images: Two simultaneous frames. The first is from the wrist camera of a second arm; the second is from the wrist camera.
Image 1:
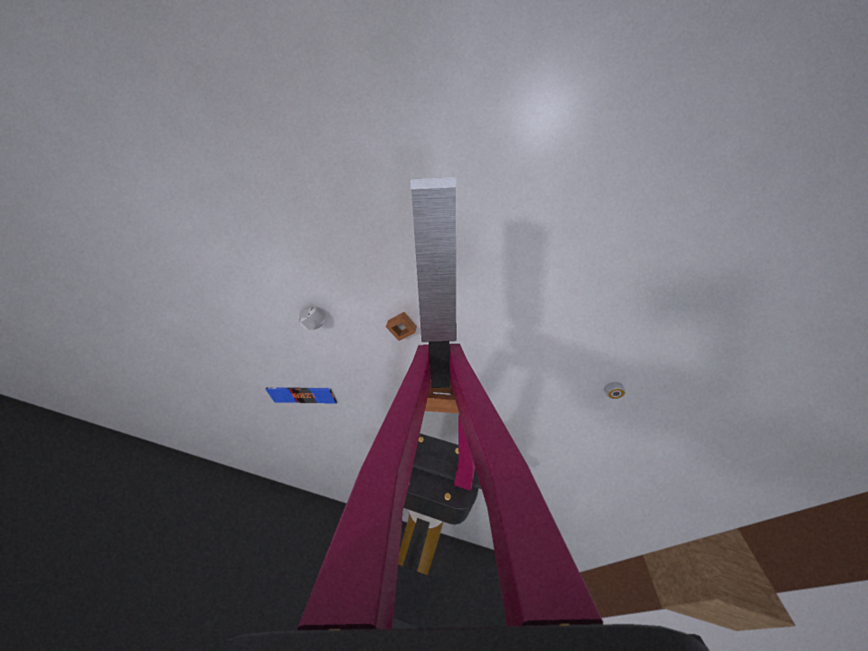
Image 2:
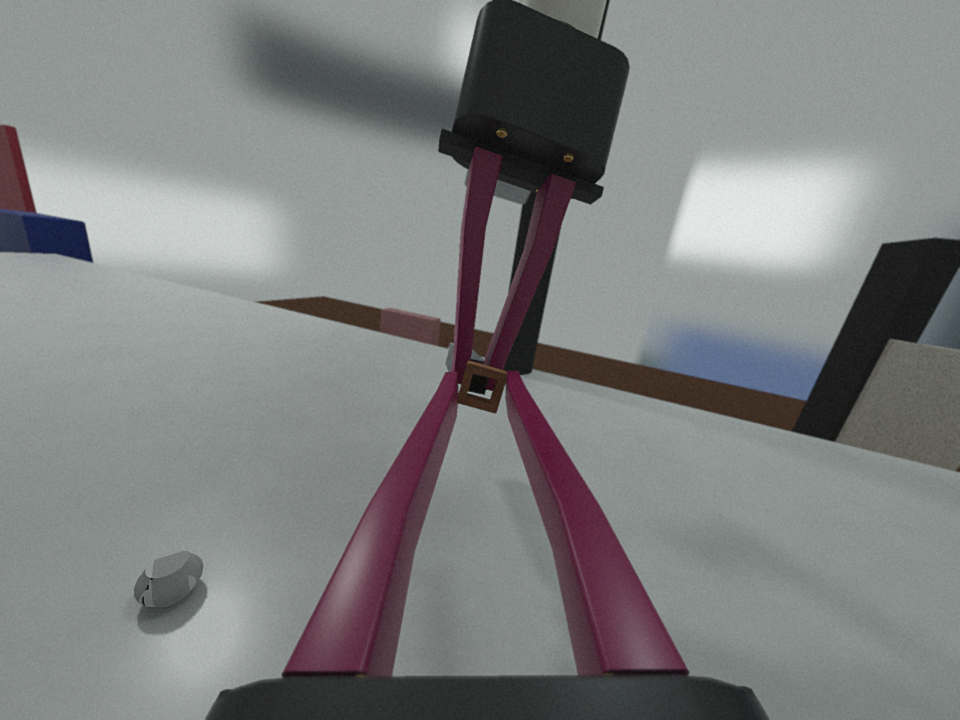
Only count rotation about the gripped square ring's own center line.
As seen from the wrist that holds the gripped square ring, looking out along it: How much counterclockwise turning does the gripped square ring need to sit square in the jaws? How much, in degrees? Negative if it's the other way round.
16
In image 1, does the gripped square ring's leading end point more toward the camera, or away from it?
toward
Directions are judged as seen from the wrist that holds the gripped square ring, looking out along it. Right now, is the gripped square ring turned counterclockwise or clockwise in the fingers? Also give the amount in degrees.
16 deg clockwise
